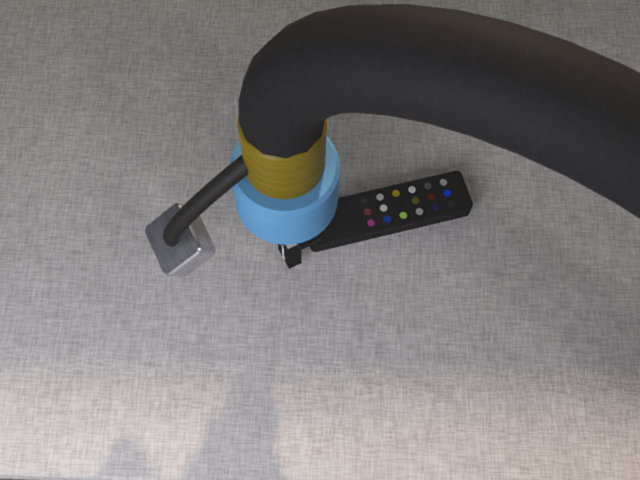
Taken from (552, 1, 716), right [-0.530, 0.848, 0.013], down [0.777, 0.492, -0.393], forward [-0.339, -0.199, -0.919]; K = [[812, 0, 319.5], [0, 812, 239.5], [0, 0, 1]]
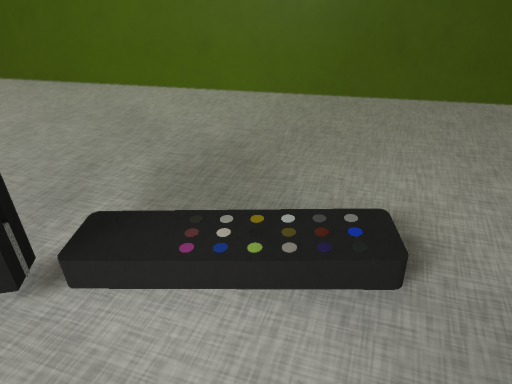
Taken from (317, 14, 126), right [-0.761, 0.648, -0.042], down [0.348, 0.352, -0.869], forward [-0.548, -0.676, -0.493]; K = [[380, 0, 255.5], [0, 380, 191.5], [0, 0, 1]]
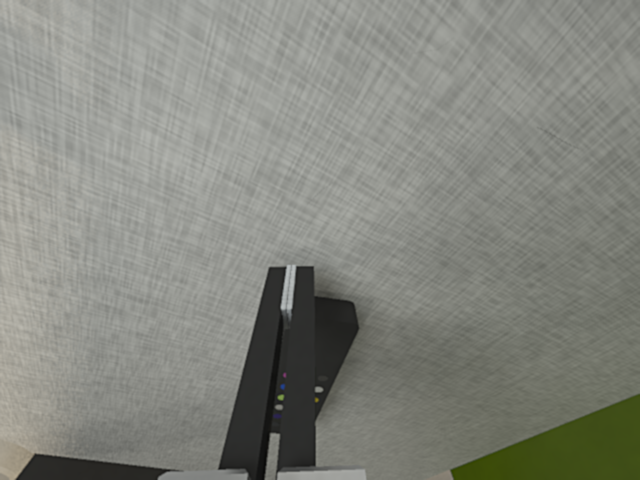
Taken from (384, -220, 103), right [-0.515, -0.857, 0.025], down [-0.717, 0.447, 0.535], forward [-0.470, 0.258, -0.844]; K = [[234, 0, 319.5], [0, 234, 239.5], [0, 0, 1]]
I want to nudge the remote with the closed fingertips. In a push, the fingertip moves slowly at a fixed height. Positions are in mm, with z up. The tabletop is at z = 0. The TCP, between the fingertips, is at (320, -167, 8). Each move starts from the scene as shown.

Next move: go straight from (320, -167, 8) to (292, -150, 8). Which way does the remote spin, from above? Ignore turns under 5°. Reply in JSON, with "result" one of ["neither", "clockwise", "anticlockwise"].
{"result": "neither"}

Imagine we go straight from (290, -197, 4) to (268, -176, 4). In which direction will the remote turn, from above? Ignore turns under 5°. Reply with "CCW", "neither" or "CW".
neither

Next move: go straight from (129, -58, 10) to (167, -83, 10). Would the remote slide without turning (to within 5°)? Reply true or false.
true

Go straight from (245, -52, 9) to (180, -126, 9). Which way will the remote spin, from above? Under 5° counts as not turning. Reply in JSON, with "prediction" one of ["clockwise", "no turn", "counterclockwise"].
{"prediction": "counterclockwise"}

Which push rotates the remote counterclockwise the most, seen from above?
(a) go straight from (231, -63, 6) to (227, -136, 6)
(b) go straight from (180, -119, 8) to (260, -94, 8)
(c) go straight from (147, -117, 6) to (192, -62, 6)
(a)

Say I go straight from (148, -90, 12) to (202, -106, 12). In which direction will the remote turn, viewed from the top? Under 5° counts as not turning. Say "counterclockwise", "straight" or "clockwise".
clockwise

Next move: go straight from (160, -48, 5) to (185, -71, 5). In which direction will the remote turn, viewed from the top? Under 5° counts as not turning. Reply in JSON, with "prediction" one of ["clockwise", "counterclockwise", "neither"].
{"prediction": "neither"}
